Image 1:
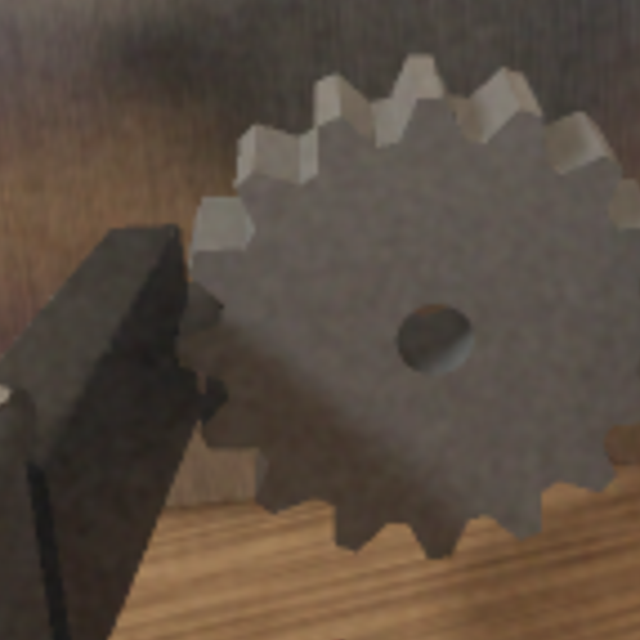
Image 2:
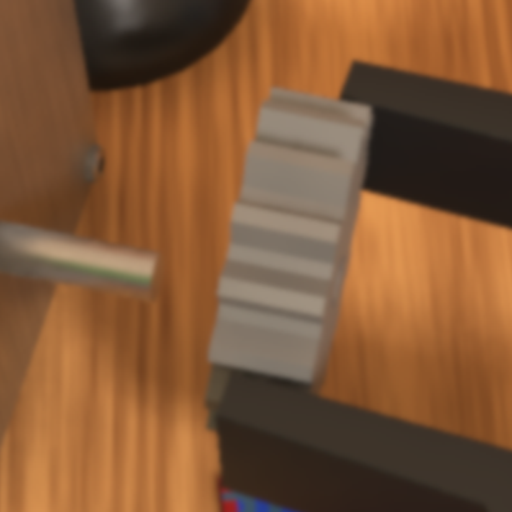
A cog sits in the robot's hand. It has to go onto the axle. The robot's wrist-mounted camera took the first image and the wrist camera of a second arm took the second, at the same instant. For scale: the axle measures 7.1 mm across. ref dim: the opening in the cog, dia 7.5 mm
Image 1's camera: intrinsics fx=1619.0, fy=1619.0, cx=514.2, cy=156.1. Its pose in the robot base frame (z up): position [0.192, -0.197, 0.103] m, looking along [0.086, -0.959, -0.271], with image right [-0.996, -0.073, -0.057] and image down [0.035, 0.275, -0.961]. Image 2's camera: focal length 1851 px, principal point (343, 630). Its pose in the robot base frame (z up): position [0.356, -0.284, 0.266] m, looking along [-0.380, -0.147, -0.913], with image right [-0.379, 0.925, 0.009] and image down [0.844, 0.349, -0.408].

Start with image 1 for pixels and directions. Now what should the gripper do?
Swing the cog's tail end 4 degrees nearer to the camera, pivoting on its leading end. Move the cog 5 mm to the left and 1 mm further from the camera. Then guide it straight on.
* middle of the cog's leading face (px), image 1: (424, 282)
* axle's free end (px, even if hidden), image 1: (379, 259)
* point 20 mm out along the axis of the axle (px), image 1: (381, 324)
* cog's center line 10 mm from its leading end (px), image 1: (431, 322)
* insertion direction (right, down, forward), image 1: [-0.09, -0.27, 0.96]
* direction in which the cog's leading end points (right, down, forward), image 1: [-0.13, -0.33, 0.94]
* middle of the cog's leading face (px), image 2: (241, 262)
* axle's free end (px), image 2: (156, 277)
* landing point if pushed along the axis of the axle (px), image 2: (164, 247)
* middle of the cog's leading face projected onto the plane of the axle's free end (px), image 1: (420, 247)
